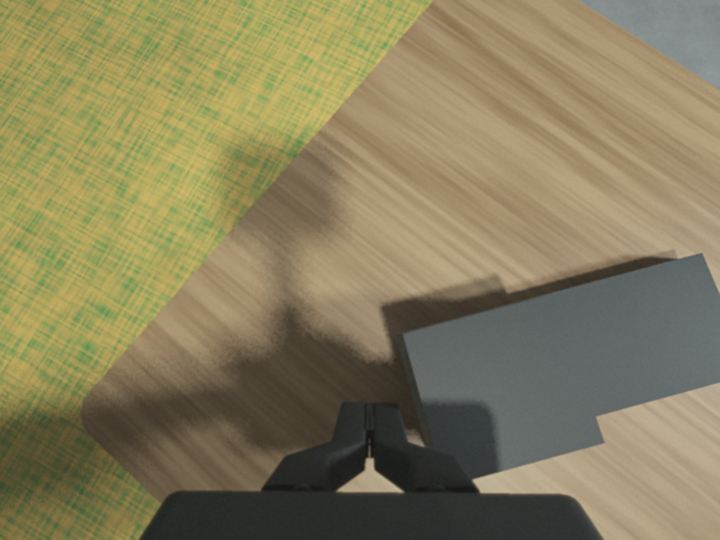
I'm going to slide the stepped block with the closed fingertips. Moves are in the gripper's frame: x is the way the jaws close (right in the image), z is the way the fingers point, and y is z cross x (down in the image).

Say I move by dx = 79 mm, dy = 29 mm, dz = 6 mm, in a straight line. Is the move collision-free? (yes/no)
no

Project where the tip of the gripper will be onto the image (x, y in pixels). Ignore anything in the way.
(560, 471)
